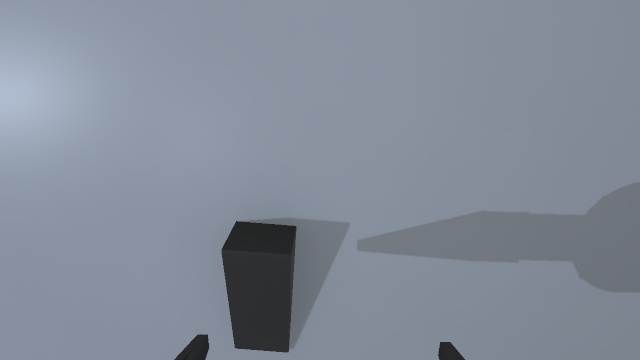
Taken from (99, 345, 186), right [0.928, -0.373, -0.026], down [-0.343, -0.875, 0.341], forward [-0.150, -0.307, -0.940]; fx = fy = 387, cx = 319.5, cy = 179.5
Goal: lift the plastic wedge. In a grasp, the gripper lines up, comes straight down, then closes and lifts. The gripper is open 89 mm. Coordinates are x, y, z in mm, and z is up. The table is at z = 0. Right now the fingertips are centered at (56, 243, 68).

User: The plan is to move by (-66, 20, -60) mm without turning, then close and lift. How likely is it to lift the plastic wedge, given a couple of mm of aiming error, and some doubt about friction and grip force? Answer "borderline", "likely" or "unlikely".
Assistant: unlikely
